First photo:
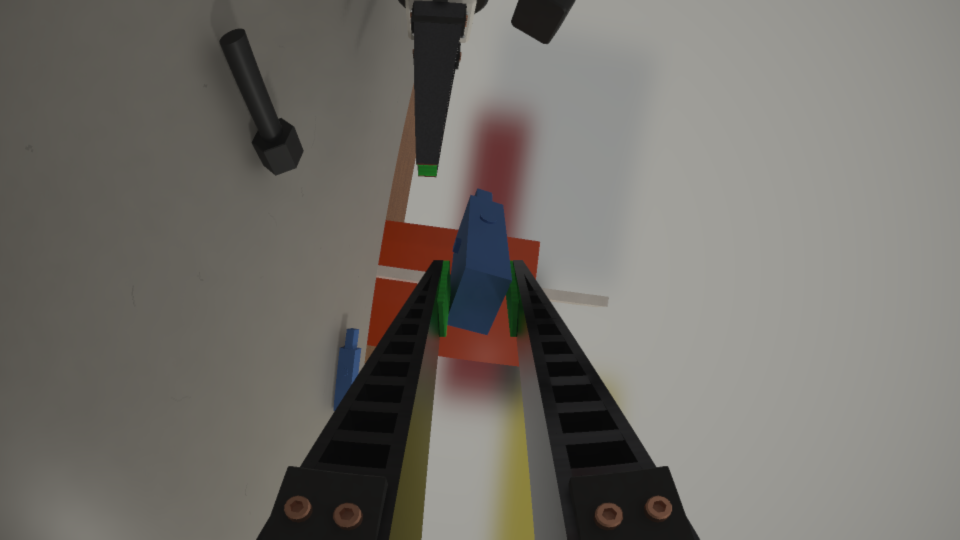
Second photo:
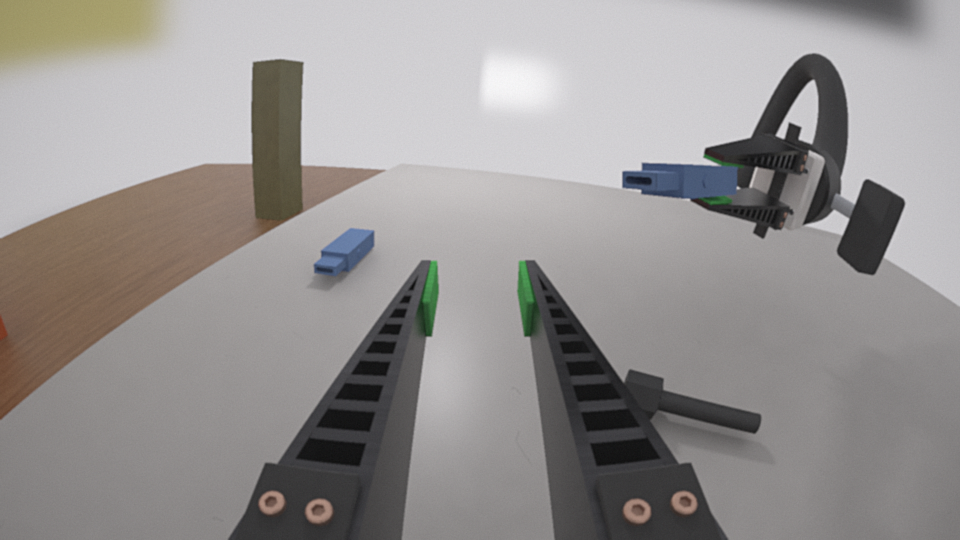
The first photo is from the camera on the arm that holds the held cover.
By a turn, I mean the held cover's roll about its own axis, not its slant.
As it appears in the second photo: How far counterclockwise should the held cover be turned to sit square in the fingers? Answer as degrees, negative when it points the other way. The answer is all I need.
-18
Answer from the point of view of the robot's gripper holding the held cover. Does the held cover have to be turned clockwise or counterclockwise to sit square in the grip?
counterclockwise
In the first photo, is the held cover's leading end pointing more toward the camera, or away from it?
away
